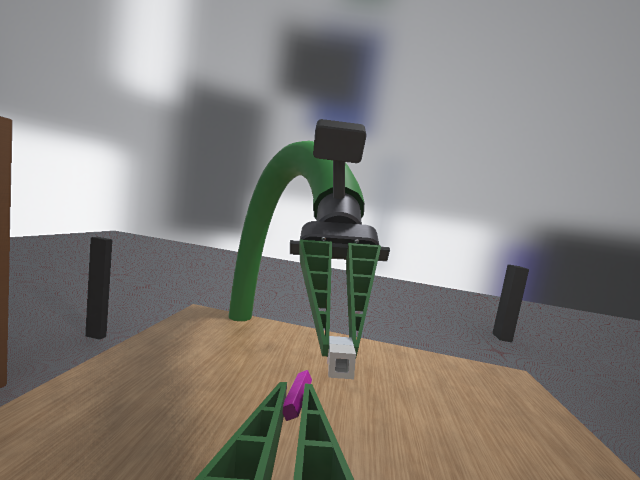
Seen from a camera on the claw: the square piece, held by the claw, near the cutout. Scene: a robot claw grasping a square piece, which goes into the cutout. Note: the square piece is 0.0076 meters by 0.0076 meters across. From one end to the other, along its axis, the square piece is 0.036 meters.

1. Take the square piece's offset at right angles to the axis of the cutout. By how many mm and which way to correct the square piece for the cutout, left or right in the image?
23.9 mm right

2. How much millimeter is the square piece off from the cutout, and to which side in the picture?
23.9 mm to the left

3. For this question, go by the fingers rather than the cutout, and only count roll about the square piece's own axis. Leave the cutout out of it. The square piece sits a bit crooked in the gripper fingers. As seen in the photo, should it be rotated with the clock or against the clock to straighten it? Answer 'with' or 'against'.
with

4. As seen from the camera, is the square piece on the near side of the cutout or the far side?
far

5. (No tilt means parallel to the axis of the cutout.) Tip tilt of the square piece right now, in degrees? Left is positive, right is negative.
-9°

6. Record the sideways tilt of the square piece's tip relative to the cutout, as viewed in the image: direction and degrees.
Right, 9°

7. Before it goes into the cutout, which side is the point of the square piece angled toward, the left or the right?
It's angled toward the right.

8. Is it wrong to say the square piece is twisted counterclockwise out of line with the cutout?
No

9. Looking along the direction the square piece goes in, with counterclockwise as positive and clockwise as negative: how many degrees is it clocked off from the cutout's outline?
29°

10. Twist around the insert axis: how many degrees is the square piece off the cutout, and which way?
29°, counterclockwise
